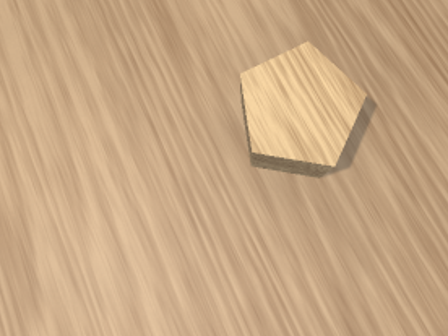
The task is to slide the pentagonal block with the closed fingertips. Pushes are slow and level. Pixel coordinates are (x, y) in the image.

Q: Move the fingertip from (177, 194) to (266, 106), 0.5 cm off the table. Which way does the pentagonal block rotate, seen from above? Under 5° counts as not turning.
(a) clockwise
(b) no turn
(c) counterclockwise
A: a
